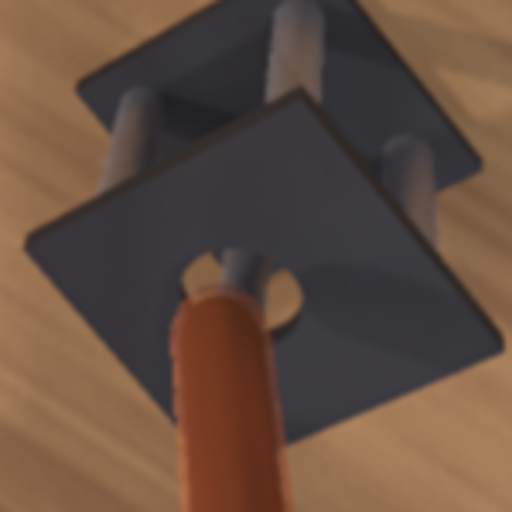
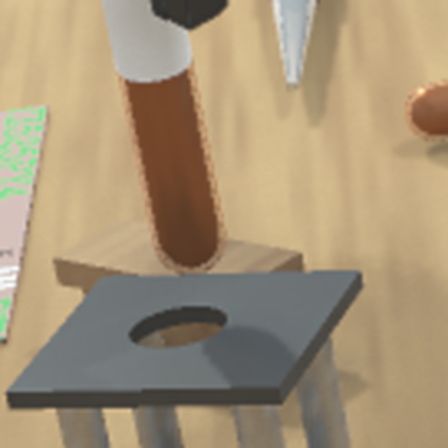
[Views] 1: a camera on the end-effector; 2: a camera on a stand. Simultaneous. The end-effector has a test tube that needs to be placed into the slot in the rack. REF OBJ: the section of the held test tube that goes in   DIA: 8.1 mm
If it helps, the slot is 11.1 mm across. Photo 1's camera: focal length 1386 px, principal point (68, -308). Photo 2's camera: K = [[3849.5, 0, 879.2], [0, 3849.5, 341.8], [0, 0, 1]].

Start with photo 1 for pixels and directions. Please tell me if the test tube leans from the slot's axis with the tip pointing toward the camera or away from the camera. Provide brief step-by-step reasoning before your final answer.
If it were straight, the test tube would be seen about 43° from end-on
It's seen about 48° from end-on
Its back end leans 48 - 43 = 5° away from the camera, so its tip points toward the camera
Answer: toward

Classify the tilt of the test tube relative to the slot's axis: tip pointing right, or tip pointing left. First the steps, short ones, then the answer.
Tip at (217, 298)
10 mm back along its center line: (226, 400)
If it were straight, that would be at (204, 389)
The difference has a component of 23.6 px right
At about 12.83 px/mm, that's 23.6 / 12.83 = 1.8 mm
Its back end leans asin(1.8 / 10) = 10° that way, so its tip points left
Answer: left

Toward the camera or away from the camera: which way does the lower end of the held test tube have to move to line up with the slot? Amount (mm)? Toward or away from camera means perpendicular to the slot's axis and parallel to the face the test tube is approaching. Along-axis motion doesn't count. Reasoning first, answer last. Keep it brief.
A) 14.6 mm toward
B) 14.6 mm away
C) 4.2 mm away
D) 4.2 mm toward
Photo 1: tip at (217, 298), slot at (240, 299)
Photo 2: tip at (195, 268), slot at (178, 326)
Let g be the gap along the axis, d the offset away from photo 1's camera, and s the offset to the right in photo 1
s ≈ -2.1 mm
In photo 1 it looks 0.3 mm out along the axis: 0.68 g + 0.74 d + 0.01 s = 0.3
In photo 2 it looks 6.1 mm out along the axis: 0.92 g - 0.16 d - 0.36 s = 6.1
Solving: g = 5.1 mm, d = -4.2 mm
Answer: C
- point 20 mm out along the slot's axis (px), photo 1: (219, 488)
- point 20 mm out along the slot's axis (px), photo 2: (145, 162)
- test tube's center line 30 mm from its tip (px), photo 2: (149, 41)
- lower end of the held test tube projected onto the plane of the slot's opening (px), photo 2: (203, 309)
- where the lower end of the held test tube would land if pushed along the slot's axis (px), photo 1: (222, 256)
